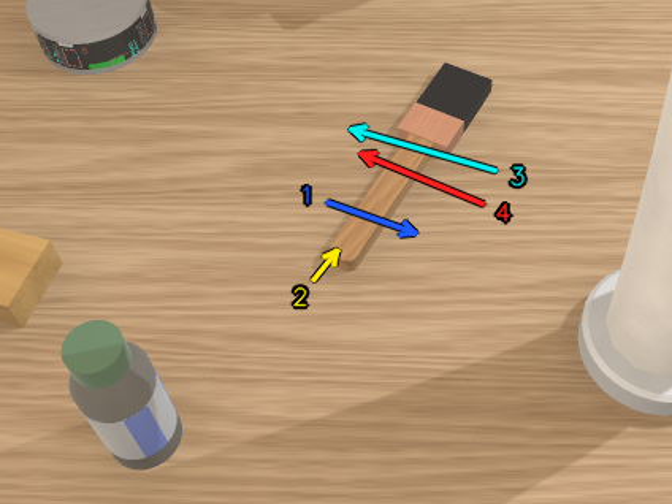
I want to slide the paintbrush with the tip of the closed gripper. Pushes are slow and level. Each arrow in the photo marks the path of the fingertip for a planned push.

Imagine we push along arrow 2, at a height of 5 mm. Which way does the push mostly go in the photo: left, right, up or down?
up

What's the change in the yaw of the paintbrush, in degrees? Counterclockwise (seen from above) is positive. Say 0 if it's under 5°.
0
